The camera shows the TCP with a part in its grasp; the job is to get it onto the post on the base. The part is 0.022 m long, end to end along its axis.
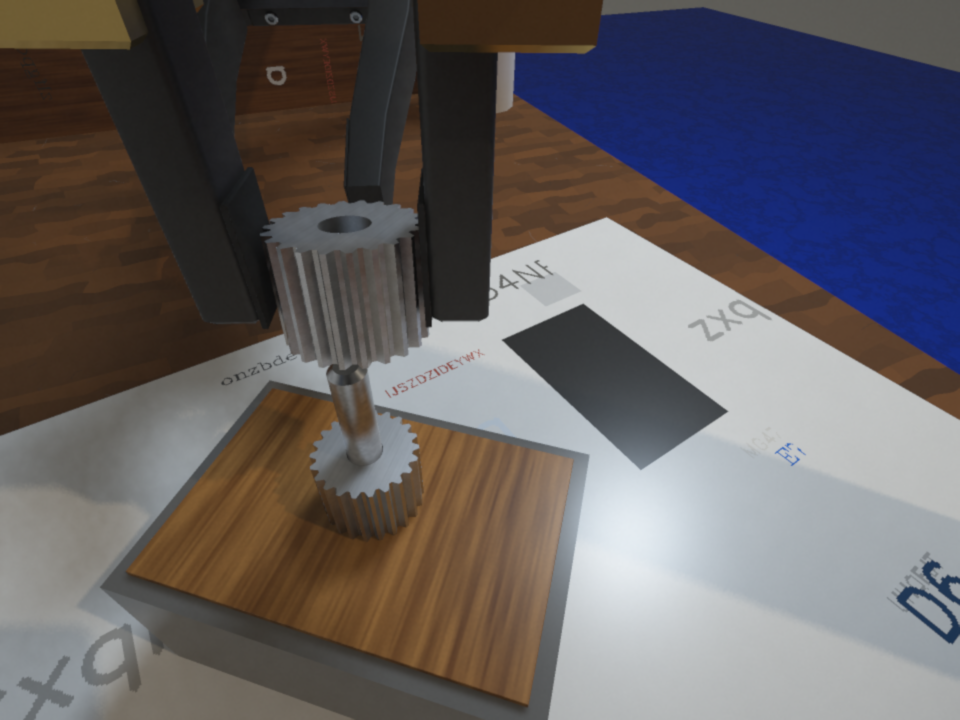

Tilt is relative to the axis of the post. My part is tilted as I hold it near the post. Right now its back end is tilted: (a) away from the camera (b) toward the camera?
a

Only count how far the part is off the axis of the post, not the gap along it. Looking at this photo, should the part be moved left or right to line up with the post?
It should be moved left.

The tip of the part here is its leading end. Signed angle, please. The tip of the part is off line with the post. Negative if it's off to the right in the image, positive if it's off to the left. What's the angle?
2°

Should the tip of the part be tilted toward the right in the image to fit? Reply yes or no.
yes

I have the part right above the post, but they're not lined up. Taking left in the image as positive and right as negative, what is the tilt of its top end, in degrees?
-2°

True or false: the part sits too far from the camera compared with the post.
False

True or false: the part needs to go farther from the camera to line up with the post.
True

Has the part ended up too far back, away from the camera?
No
